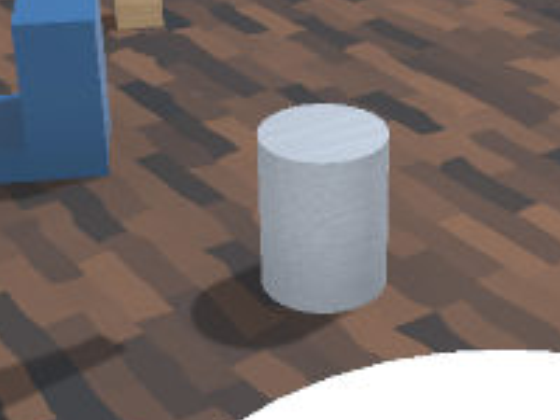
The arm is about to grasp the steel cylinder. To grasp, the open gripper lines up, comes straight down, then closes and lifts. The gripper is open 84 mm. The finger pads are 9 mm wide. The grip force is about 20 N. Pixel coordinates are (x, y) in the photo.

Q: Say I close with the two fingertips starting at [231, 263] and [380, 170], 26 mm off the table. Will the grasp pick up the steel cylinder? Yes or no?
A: Yes
